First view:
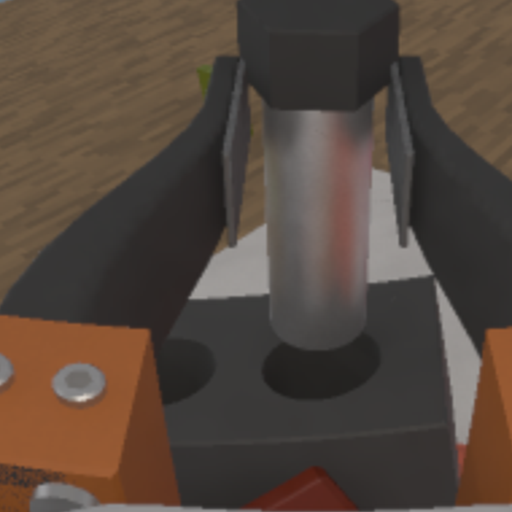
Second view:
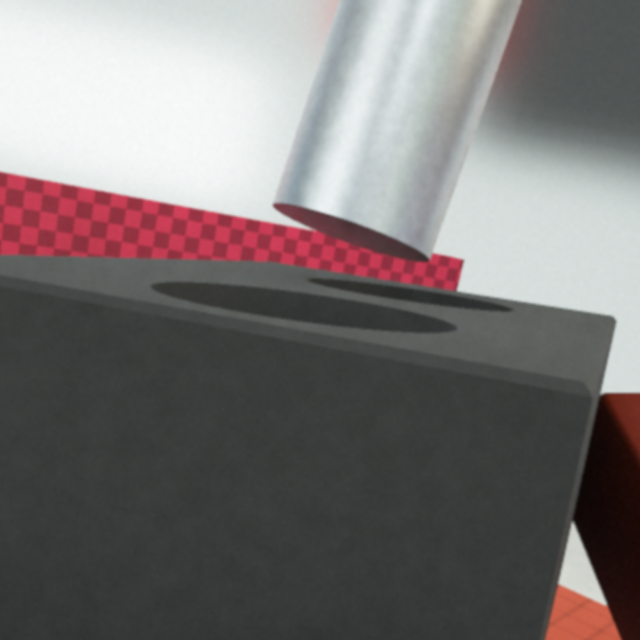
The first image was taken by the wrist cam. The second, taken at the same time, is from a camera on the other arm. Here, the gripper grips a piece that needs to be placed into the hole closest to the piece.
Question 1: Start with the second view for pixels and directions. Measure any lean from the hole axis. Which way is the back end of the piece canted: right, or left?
It's canted right.
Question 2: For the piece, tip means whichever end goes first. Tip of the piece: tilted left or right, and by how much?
Left by 11°
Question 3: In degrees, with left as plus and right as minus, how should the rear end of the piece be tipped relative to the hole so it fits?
+11°
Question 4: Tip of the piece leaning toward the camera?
Yes
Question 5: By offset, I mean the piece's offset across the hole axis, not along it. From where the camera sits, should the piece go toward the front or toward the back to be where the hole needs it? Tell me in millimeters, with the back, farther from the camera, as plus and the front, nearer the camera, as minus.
-1.9 mm
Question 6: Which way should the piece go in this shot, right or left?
It should go right.
